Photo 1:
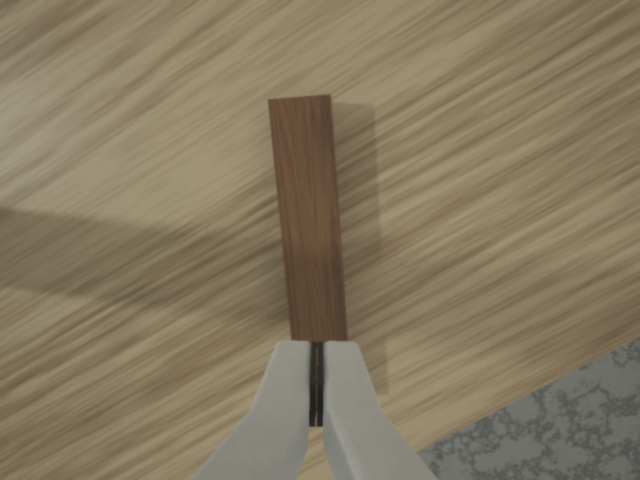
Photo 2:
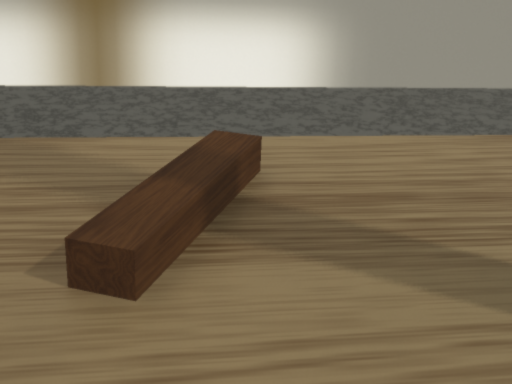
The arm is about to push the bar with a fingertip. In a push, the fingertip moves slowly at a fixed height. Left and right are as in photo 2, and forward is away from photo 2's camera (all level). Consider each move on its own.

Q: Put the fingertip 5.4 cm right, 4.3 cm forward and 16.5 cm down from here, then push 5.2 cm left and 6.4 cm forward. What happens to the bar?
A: It slides, and turns counterclockwise by about 25° (seen from above).

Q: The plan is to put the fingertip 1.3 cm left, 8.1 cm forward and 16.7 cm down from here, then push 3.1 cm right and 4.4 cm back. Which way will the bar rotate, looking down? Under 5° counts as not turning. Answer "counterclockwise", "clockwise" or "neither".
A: clockwise

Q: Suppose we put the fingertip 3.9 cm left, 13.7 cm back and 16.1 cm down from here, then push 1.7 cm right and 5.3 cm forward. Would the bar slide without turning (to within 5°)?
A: Yes.

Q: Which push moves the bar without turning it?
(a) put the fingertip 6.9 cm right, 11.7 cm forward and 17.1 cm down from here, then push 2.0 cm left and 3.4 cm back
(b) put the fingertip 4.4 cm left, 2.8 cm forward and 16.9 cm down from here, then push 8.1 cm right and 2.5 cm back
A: (a)
